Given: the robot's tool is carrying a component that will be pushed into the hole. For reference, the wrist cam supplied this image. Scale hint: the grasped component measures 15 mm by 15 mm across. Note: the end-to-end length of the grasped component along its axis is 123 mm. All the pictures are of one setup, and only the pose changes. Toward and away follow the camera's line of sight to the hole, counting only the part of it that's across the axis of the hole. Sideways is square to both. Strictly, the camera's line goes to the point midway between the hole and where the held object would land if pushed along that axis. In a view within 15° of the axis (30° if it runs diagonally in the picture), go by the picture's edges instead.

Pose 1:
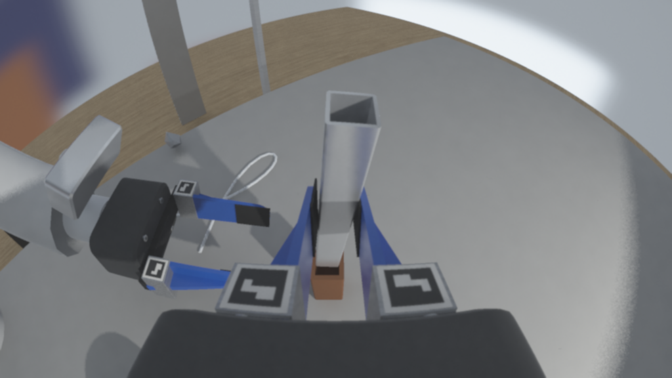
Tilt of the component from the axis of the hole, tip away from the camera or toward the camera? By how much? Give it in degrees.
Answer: away, 8.6 degrees
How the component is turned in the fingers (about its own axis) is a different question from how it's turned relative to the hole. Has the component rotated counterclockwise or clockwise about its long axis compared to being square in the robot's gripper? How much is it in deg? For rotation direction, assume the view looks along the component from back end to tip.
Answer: clockwise, 0.4 degrees
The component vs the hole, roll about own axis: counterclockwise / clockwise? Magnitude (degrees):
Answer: 0.0 degrees

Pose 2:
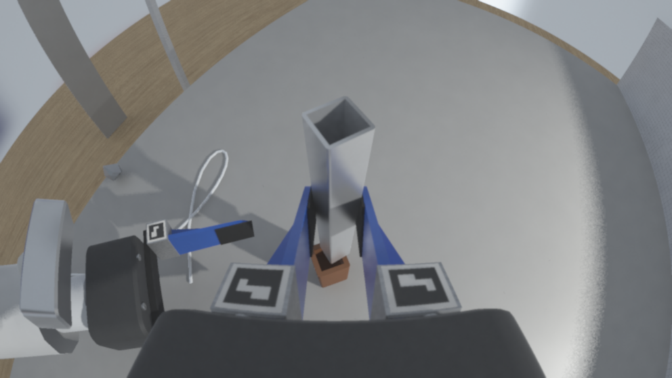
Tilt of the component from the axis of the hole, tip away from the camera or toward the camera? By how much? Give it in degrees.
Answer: away, 1.7 degrees
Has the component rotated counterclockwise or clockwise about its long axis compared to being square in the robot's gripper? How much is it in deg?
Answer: counterclockwise, 31.2 degrees
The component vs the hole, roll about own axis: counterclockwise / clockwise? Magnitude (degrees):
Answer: counterclockwise, 10.6 degrees

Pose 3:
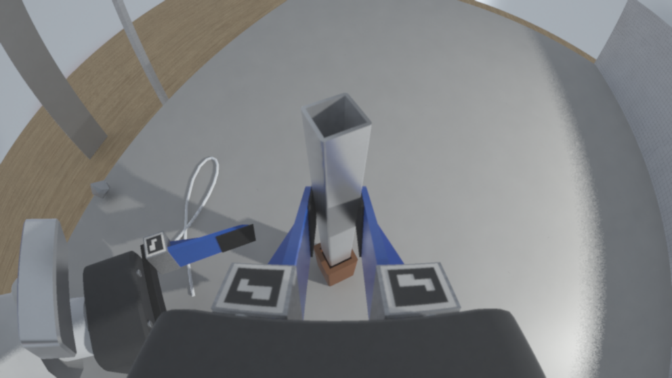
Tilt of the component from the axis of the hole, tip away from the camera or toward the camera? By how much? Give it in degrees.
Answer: away, 0.4 degrees
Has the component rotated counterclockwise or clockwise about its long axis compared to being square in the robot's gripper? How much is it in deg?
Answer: counterclockwise, 26.5 degrees
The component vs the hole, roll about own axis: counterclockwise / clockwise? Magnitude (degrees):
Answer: 0.0 degrees

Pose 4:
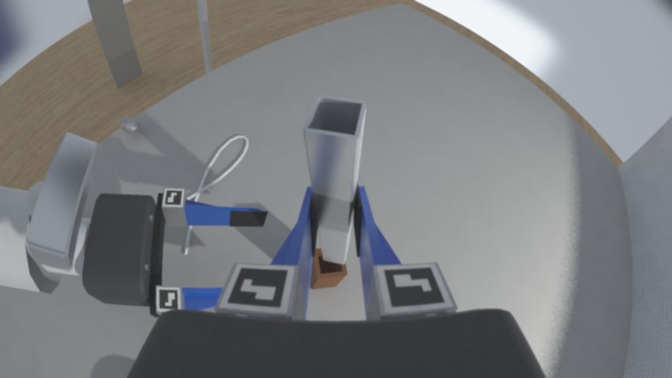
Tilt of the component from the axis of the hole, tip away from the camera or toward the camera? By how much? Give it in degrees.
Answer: away, 6.1 degrees
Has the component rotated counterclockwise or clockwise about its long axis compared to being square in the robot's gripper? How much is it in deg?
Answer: clockwise, 12.4 degrees
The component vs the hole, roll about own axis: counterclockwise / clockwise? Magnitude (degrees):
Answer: clockwise, 21.6 degrees

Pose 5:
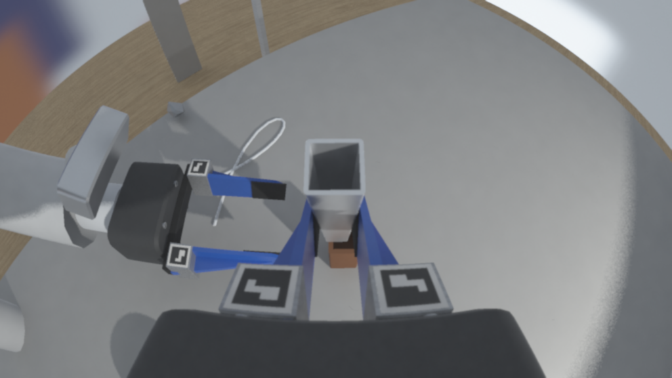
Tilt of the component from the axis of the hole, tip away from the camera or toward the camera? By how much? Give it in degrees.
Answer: away, 14.0 degrees
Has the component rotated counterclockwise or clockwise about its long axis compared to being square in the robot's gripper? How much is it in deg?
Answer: 0.0 degrees
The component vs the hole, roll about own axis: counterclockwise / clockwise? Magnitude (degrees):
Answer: clockwise, 0.5 degrees

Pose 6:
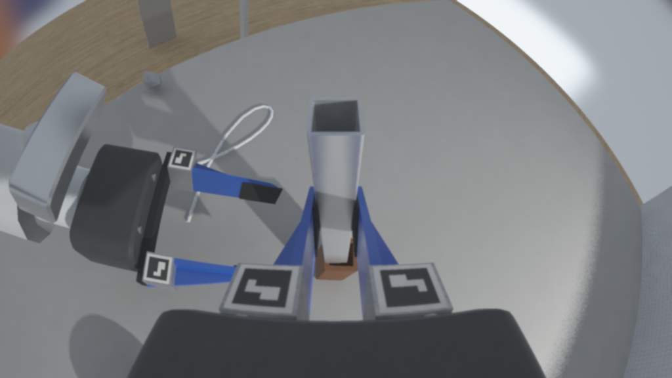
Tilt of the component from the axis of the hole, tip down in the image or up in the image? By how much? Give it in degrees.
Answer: down, 2.9 degrees
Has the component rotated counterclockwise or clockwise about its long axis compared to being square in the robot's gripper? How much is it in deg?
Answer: 0.0 degrees
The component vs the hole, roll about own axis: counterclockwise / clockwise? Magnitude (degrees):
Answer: 0.0 degrees

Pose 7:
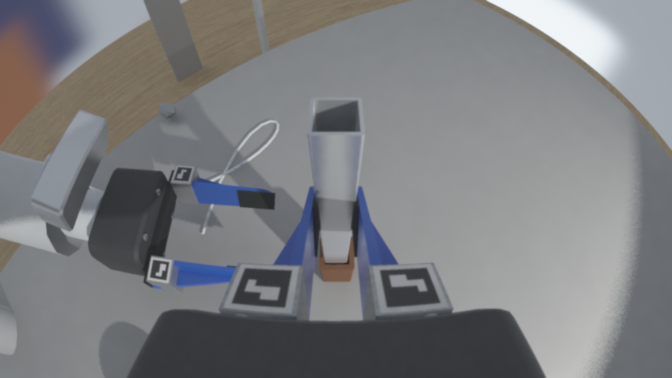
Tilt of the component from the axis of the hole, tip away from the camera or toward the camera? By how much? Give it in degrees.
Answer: 0.0 degrees
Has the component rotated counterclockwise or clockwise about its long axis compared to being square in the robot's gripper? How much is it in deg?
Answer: 0.0 degrees
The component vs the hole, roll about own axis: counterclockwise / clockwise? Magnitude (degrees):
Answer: 0.0 degrees

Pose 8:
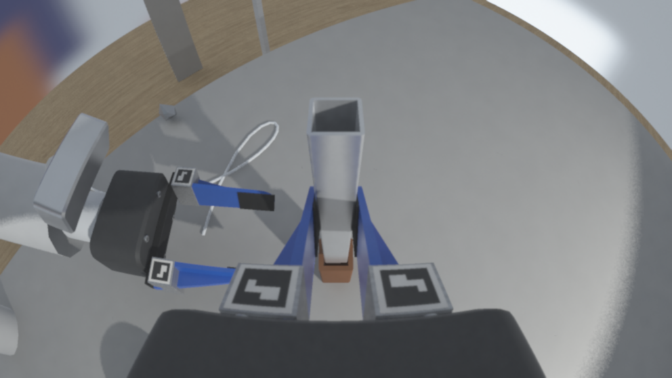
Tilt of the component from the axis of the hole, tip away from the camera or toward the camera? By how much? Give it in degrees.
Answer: 0.0 degrees
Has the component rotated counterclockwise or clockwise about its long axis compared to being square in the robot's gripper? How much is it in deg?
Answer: 0.0 degrees
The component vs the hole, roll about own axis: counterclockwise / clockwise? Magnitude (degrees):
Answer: 0.0 degrees
